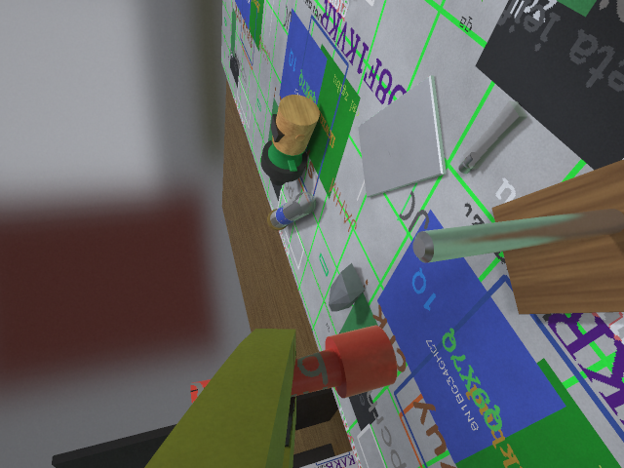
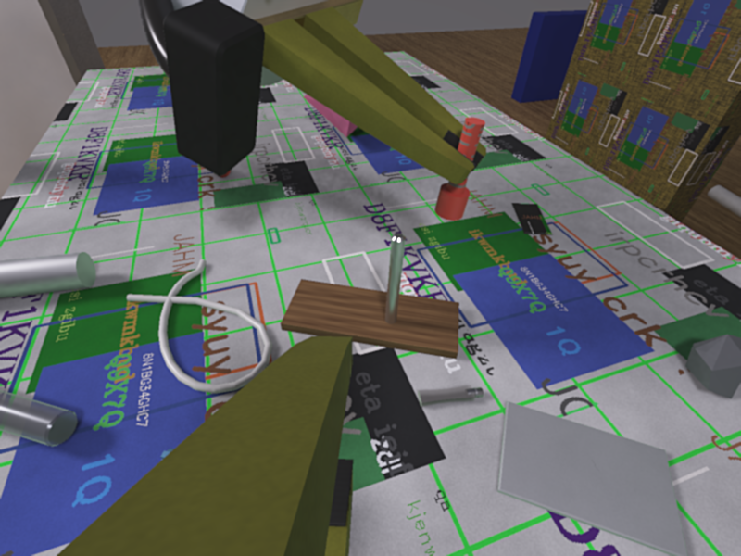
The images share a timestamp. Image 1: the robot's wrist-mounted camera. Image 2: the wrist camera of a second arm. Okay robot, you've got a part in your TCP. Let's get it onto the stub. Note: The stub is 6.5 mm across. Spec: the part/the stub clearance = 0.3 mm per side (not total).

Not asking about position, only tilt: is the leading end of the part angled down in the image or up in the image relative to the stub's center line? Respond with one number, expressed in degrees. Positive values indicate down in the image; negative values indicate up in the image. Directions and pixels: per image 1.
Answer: -2
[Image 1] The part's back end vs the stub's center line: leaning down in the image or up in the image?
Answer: down
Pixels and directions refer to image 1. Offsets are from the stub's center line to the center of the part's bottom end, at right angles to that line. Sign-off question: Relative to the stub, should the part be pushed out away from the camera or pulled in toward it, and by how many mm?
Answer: In toward the camera, 22.9 mm
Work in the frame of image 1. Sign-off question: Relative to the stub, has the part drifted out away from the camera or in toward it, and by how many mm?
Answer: Out away from the camera, 22.9 mm
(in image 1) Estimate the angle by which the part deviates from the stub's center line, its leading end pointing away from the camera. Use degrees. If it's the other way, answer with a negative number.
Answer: -5
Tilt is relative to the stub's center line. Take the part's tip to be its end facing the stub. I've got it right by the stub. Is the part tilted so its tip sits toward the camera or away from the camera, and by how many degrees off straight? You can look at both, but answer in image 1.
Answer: Tip toward the camera, 5°
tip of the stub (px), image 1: (418, 247)
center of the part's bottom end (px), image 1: (383, 354)
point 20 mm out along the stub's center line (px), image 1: (327, 260)
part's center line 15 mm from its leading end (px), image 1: (325, 369)
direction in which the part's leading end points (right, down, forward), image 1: [0.95, -0.15, 0.27]
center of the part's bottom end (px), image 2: (448, 212)
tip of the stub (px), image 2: (398, 235)
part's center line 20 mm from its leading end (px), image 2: (459, 175)
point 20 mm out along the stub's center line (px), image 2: (402, 196)
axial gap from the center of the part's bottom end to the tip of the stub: 0.0011 m
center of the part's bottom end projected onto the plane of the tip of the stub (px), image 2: (448, 214)
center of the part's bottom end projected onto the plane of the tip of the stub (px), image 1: (387, 353)
